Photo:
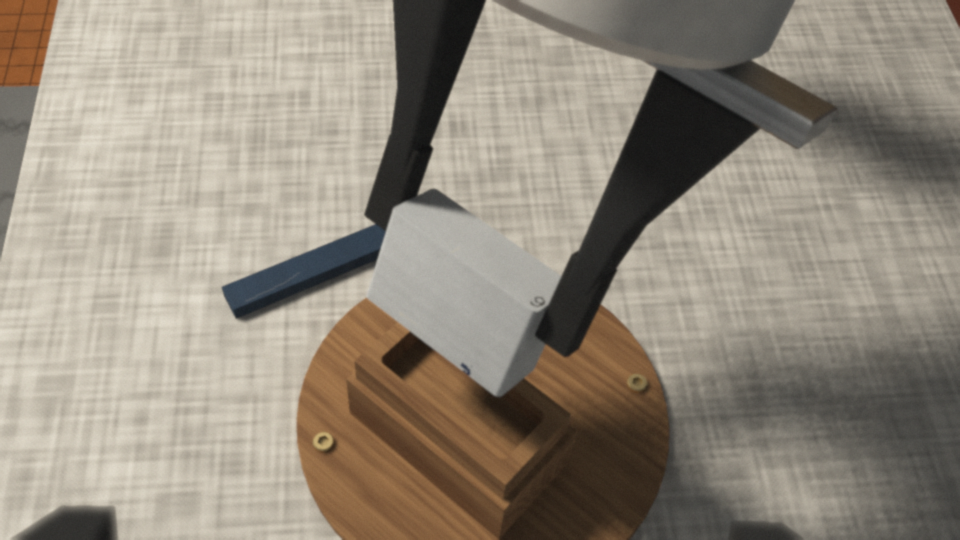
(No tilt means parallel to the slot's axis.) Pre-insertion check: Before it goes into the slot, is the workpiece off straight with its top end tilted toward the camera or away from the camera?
Its top end is tilted 17° away from the camera.
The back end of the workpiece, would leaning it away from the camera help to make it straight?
No
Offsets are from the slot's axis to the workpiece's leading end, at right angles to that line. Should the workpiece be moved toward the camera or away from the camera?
toward the camera
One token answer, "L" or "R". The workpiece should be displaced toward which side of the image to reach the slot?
R
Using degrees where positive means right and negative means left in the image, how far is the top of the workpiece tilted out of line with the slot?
14°
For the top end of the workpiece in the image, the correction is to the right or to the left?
left
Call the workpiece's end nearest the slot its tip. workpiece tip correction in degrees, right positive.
14
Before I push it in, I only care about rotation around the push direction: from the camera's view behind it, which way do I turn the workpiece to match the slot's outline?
Clockwise
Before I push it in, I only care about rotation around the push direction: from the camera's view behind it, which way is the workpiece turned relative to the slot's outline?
Counterclockwise
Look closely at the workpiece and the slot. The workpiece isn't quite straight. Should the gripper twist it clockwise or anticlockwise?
clockwise
